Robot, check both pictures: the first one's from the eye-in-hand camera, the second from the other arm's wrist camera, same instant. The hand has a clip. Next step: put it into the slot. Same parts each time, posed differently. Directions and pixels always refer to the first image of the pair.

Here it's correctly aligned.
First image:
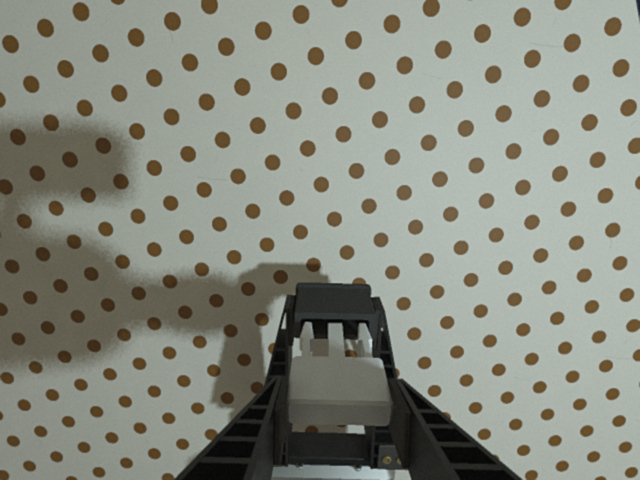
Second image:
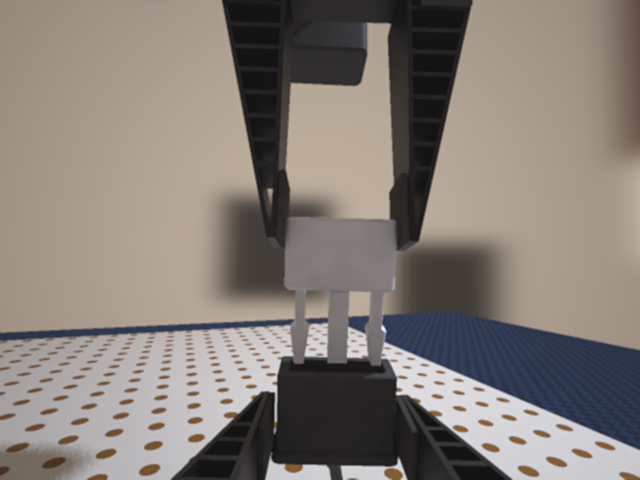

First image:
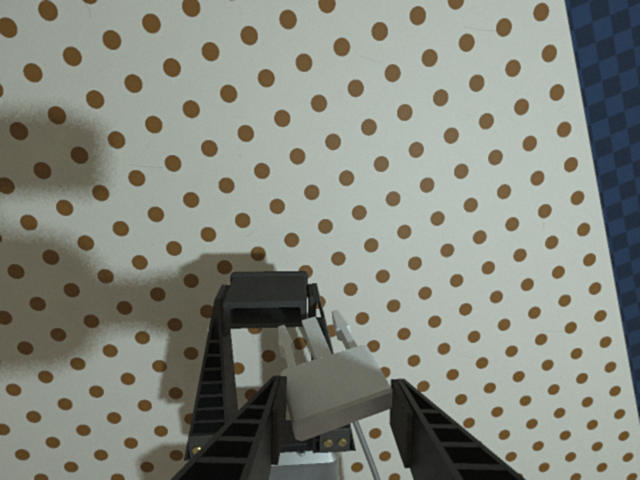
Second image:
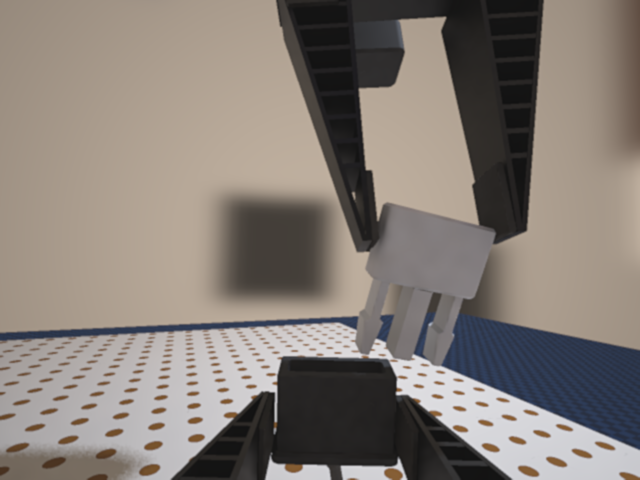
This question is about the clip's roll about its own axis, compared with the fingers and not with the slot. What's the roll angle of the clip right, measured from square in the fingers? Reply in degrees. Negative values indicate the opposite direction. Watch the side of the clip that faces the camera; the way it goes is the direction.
-8
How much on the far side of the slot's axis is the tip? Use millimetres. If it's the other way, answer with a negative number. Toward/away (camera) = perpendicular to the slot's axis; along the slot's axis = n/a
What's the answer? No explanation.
1
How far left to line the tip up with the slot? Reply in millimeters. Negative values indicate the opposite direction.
20
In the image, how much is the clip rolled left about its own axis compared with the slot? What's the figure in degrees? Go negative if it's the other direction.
9
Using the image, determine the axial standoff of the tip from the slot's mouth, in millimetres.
5
